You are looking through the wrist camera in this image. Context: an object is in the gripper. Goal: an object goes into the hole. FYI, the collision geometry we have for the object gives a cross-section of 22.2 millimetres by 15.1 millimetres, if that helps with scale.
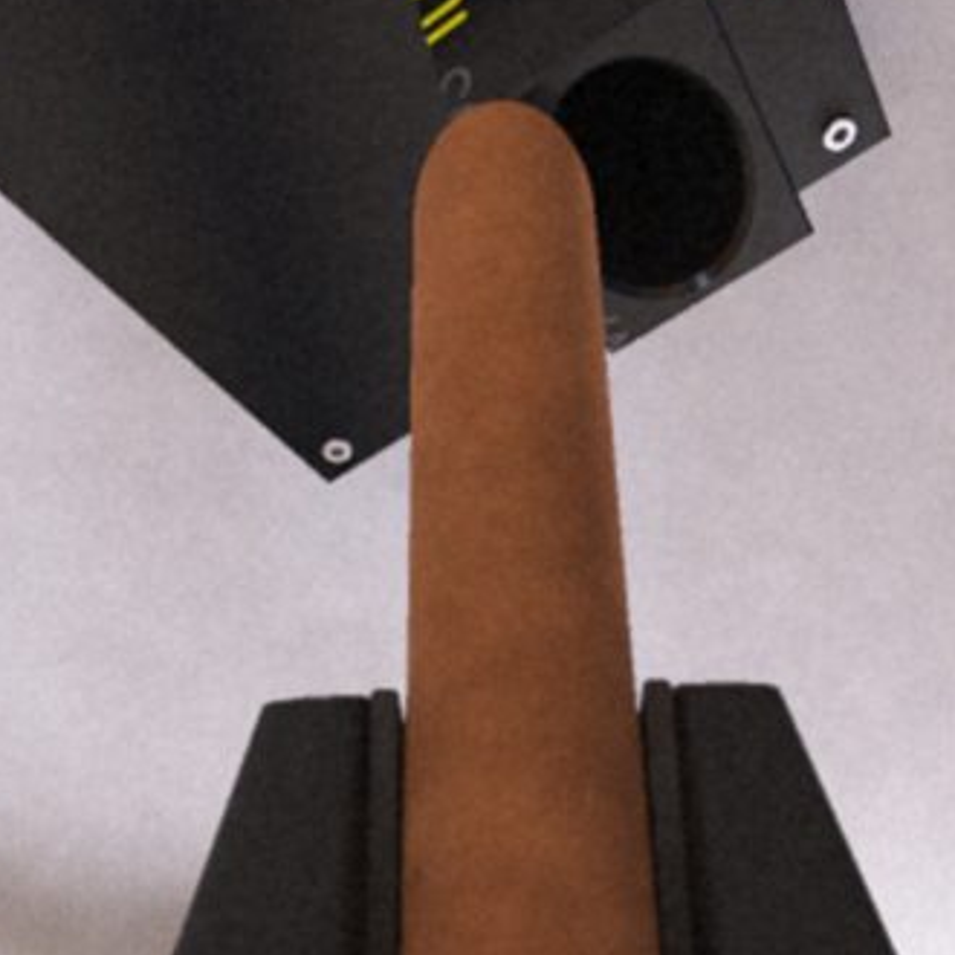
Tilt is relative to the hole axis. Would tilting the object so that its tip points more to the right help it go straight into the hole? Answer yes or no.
no

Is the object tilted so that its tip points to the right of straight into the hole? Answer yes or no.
yes

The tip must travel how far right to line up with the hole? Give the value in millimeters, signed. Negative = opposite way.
12.5

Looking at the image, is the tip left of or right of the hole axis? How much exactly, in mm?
left, 12.5 mm

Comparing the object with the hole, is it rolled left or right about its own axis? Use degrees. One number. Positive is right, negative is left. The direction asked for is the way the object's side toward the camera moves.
29

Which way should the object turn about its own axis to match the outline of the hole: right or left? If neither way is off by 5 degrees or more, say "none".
left

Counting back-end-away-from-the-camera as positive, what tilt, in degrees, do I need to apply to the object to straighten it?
4 degrees

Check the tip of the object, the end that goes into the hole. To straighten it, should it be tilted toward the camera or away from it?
Toward the camera
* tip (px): (504, 229)
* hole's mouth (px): (648, 189)
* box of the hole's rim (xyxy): [545, 65, 747, 292]
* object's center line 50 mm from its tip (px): (521, 720)
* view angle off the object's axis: 36 degrees
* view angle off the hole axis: 38 degrees
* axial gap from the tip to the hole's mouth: 2.6 mm
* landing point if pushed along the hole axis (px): (498, 210)
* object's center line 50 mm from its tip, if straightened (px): (652, 712)
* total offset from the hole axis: 13.2 mm
